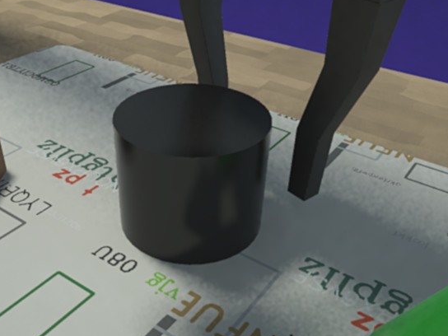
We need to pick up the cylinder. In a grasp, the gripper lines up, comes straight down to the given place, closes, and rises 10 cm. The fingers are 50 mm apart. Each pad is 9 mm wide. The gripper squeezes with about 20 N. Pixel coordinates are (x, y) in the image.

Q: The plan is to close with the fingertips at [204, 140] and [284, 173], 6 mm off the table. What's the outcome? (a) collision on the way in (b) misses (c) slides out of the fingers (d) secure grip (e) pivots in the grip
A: b
